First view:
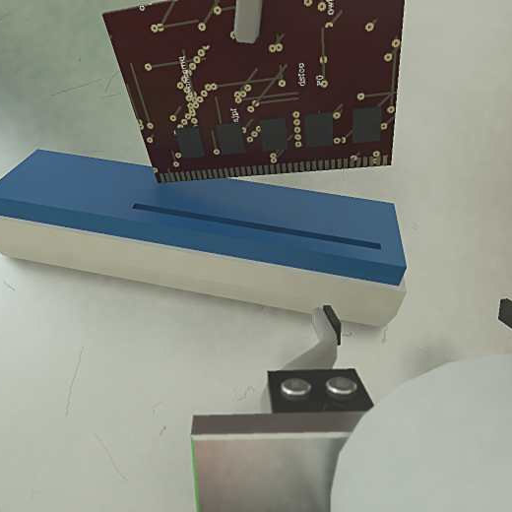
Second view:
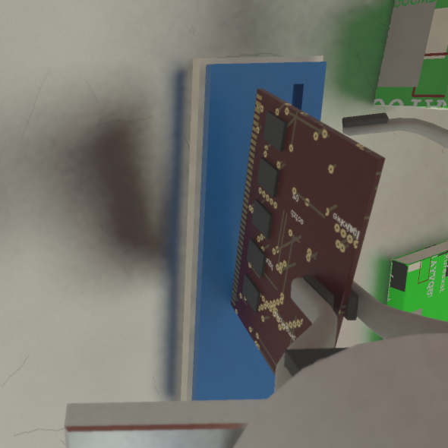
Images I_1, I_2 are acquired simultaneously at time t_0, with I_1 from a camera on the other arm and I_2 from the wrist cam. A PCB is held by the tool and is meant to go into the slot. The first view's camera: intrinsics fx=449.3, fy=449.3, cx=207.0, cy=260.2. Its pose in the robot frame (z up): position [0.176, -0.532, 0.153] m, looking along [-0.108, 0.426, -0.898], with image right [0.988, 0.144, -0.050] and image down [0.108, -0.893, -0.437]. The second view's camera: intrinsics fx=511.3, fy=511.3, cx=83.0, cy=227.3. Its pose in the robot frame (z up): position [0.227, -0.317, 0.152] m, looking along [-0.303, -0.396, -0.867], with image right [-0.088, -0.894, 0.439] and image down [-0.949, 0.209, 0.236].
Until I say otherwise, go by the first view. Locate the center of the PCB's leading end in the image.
(266, 173)
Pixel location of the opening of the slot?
(252, 225)
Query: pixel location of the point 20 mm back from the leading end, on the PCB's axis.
(259, 120)
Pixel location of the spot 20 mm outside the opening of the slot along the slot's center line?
(260, 170)
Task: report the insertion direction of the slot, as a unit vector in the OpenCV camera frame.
[-0.05, 0.78, 0.62]
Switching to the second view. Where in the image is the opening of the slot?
(287, 203)
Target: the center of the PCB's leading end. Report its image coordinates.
(244, 208)
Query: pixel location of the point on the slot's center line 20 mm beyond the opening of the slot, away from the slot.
(312, 218)
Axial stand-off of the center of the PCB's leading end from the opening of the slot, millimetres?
9.8 mm
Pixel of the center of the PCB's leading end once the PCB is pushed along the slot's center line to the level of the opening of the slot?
(236, 201)
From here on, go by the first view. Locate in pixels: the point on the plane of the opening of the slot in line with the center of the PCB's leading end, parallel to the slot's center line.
(263, 198)
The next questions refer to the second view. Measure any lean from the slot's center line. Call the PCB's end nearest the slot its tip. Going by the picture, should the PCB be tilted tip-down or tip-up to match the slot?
tip-down
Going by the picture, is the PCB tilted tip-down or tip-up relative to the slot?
tip-up
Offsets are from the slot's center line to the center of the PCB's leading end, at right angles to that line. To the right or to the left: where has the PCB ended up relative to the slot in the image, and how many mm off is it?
To the left, 18.5 mm
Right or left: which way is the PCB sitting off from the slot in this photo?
left
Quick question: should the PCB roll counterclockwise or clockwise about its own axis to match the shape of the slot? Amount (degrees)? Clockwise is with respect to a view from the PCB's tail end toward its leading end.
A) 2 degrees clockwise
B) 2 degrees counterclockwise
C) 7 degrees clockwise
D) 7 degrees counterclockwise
A
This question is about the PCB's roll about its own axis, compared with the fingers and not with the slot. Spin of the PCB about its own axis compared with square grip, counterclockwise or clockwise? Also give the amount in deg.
1 degree clockwise
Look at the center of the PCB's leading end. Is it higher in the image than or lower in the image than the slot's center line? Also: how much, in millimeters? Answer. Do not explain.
0.8 mm higher
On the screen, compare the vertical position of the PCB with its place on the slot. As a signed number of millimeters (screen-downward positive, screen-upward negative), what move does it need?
+0.8 mm
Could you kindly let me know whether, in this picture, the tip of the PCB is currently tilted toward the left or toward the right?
The tip is tilted toward the left.
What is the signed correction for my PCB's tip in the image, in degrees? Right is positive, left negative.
7°
